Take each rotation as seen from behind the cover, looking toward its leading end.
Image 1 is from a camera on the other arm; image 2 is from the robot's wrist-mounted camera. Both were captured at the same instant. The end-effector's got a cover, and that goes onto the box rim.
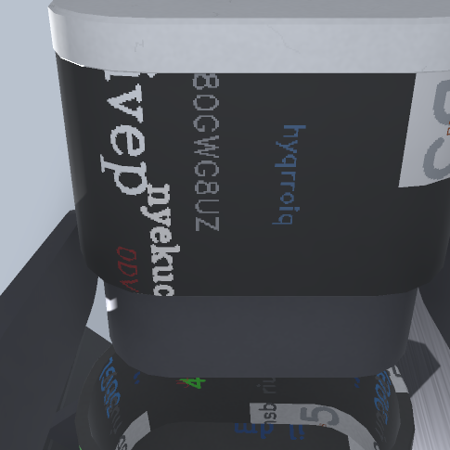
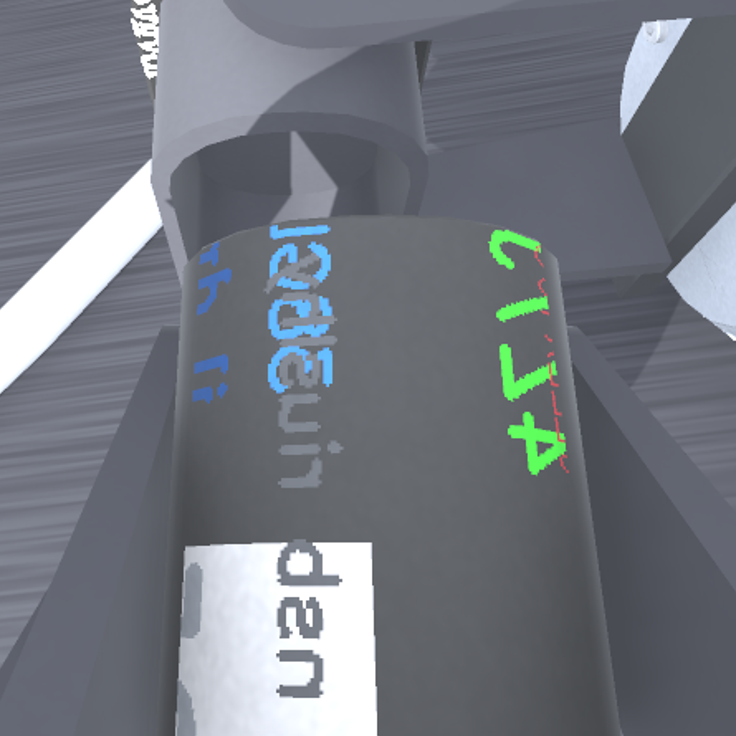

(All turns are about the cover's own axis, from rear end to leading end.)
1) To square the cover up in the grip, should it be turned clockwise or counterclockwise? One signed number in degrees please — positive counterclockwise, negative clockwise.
-4
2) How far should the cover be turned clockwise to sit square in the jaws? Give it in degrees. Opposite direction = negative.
+4
